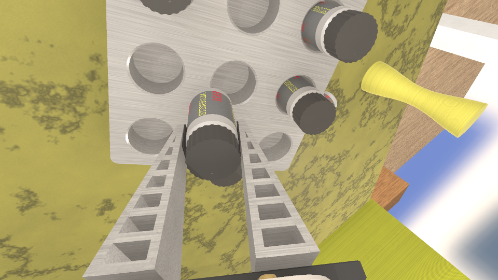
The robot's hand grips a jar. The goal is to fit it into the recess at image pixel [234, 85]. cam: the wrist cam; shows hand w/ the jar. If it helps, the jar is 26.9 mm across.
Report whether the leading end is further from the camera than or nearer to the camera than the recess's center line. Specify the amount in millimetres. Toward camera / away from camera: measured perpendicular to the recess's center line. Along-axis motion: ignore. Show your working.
Leading end at (211, 105), recess at (234, 85)
Gap along the axis ≈ 10.4 mm
Pushed straight in, it lands at (209, 99)
Its miss has a component of 3.6 px further from the camera
Scale that way ≈ 1.36 px/mm
Offset = 3.6 / 1.36 = 2.6 mm
Answer: 2.6 mm further
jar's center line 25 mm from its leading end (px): (211, 126)
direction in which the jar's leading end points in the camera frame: [-0.15, -0.59, 0.79]
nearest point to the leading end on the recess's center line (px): (237, 91)
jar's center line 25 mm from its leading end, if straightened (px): (216, 125)
